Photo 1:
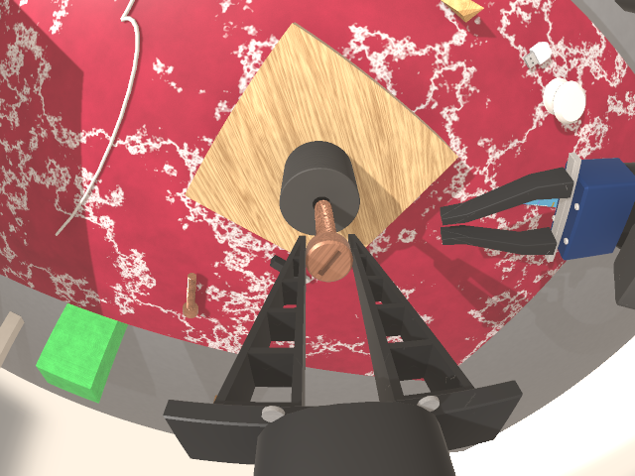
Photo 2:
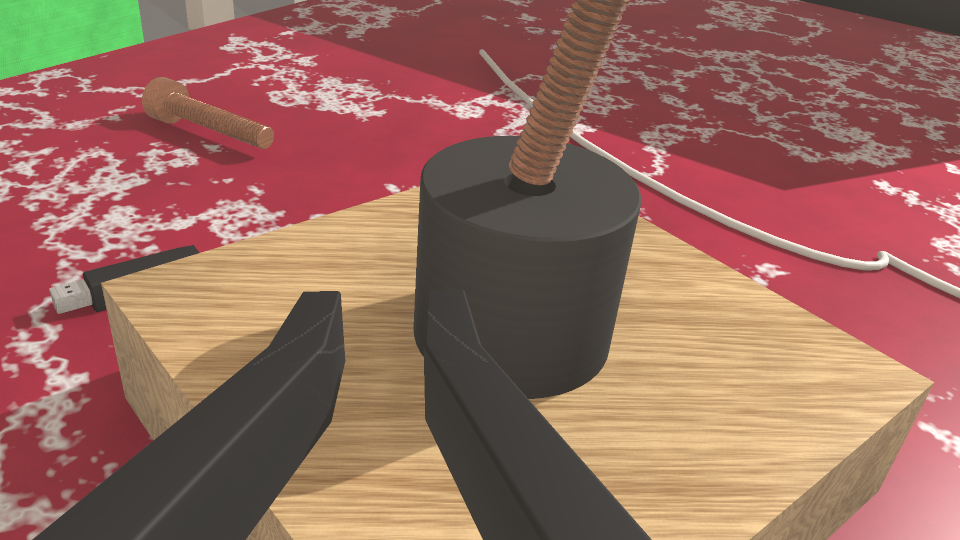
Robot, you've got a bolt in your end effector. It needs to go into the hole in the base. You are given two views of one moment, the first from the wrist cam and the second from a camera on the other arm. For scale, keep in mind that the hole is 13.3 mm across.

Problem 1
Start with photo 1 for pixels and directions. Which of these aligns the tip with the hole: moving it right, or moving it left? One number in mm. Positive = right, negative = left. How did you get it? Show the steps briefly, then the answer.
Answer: Tip at [323, 207], hole at [321, 204]
Gap along the axis ≈ 3.4 mm
Pushed straight in, it lands at [323, 205]
Its miss has a component of 1.1 px right
Scale that way ≈ 1.43 px/mm
Offset = 1.1 / 1.43 = 0.8 mm
Answer: -0.8
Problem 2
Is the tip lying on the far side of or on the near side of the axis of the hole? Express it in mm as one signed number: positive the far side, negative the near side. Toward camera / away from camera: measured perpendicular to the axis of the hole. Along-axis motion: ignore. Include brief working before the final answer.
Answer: Photo 1: tip at [323, 207], hole at [321, 204]
Photo 2: tip at [529, 172], hole at [530, 183]
Let g be the gap along the axis, d the offset away from photo 1's camera, and s the offset to the right in photo 1
s ≈ 0.8 mm
In photo 1 it looks 2.2 mm out along the axis: 0.54 g + 0.84 d = 2.2
In photo 2 it looks 2.7 mm out along the axis: 0.89 g + 0.03 d - 0.45 s = 2.7
Solving: g = 3.4 mm, d = 0.4 mm
Answer: 0.4
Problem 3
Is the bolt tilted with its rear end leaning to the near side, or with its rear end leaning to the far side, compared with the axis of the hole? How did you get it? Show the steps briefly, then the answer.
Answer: If it were straight, the bolt would be seen about 33° from end-on
It's seen about 20° from end-on
Its rear end leans 33 - 20 = 13° to the near side, so its tip points to the far side
Answer: Near side
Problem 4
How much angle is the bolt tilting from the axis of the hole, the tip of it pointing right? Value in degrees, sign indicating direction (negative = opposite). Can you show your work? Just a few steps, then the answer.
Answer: Tip at [323, 207]
50 mm back along its center line: [326, 238]
If it were straight, that would be at [326, 255]
The difference has a component of 1.6 px right
At about 1.78 px/mm, that's 1.6 / 1.78 = 0.9 mm
Its rear end leans asin(0.9 / 50) = 1° that way, so its tip points left
Answer: -1
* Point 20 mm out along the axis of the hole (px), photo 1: [322, 221]
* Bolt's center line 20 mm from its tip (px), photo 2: [558, 103]
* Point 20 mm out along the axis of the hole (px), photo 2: [539, 110]
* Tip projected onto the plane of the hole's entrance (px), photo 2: [528, 184]
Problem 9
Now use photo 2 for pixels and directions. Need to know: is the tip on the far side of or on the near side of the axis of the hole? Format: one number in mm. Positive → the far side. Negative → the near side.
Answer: -0.7
